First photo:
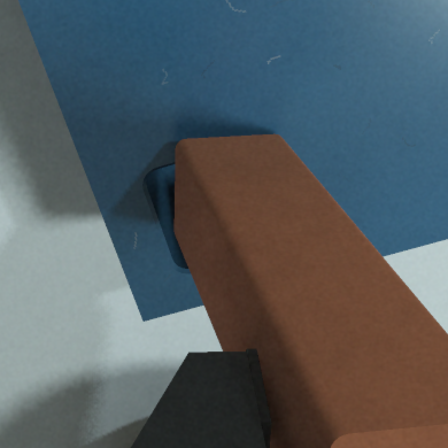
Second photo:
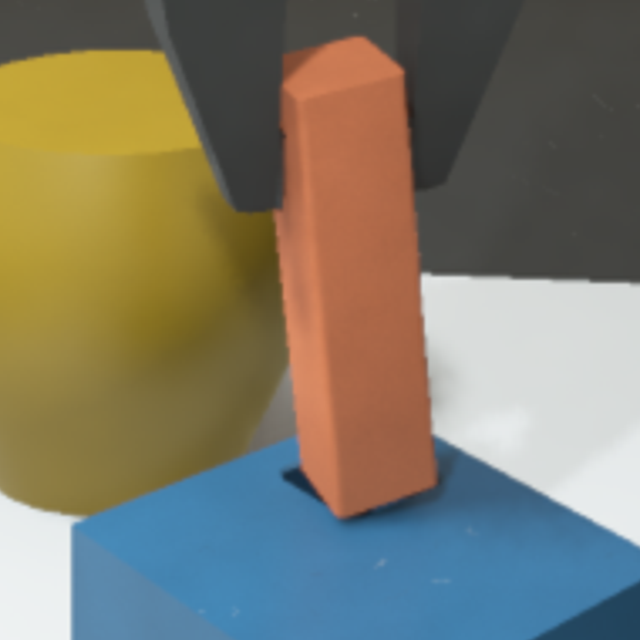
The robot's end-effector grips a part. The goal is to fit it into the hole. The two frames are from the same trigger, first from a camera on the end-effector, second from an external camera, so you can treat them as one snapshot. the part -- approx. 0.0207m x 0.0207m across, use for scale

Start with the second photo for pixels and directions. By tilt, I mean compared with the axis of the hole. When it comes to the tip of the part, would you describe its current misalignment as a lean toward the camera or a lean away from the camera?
Away
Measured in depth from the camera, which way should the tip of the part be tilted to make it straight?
Toward the camera
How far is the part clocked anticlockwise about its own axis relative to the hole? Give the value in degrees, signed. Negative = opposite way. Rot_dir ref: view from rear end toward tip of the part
-18
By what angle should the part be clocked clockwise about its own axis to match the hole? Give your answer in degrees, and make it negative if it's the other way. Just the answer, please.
-18
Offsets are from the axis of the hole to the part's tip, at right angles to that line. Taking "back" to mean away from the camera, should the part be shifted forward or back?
back
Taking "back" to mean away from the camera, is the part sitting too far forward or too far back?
too far forward
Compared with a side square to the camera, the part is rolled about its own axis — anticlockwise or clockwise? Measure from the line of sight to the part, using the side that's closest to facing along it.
Anticlockwise
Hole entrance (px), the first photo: x=217, y=210
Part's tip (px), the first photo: x=228, y=187
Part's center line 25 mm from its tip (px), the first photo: x=263, y=246
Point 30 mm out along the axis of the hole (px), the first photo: x=231, y=291
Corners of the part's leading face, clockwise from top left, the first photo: x=175, y=139, x=284, y=133, x=277, y=232, x=174, y=239
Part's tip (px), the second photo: x=368, y=474
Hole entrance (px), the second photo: x=361, y=475
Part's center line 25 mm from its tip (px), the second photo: x=358, y=360
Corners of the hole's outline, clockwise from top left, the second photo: x=275, y=471, x=368, y=434, x=446, y=478, x=354, y=519
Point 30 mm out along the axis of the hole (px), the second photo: x=367, y=332
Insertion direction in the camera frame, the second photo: [-0.06, 0.97, 0.22]
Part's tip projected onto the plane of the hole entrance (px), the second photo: x=368, y=493
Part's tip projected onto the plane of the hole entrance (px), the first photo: x=226, y=178
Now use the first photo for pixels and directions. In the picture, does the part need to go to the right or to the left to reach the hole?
It needs to go to the left.
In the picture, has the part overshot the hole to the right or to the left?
It has overshot to the right.
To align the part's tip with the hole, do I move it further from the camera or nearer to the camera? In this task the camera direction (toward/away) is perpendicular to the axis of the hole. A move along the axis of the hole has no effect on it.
Further
